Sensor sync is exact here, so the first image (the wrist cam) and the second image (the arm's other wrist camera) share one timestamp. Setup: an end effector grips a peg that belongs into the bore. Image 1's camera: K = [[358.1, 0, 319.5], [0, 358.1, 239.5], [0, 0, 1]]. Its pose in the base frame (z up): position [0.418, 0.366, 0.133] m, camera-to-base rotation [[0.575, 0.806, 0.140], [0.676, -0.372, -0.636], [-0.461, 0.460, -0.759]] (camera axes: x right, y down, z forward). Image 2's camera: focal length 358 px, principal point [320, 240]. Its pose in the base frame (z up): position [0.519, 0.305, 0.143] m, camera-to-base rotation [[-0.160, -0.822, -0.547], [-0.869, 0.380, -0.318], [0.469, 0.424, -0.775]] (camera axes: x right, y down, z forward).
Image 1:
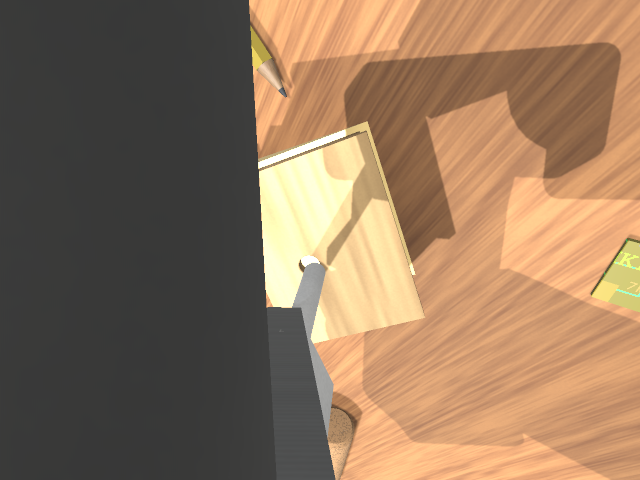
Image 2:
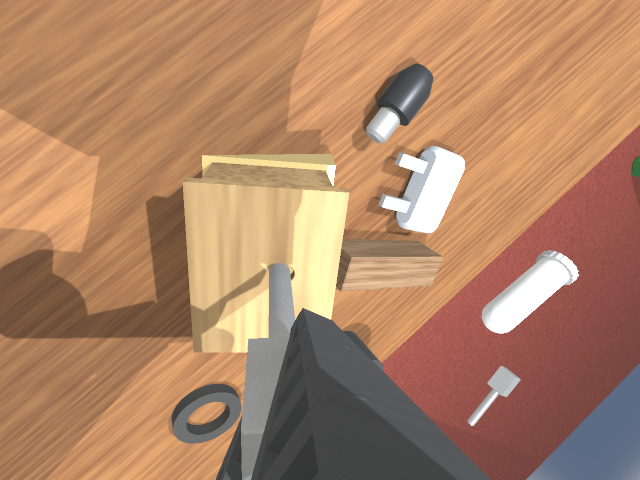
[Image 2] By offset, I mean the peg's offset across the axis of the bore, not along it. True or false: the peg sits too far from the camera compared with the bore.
False

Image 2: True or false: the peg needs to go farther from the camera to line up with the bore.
True

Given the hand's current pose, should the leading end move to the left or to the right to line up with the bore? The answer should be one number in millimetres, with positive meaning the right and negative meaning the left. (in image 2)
1.5

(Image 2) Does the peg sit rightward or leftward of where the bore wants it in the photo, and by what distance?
Leftward, 1.5 mm

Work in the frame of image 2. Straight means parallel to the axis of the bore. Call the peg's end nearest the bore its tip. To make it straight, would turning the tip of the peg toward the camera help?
Yes

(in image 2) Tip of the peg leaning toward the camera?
No
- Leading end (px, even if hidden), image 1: [315, 270]
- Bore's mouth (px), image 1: [309, 265]
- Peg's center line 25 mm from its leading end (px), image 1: [303, 313]
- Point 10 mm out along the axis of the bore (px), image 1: [304, 279]
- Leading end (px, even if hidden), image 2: [279, 271]
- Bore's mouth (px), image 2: [283, 274]
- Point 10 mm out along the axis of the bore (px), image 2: [284, 290]
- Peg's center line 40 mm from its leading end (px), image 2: [283, 349]
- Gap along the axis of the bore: 1.1 mm
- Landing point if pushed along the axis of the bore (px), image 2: [279, 269]
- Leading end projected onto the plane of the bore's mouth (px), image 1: [315, 269]
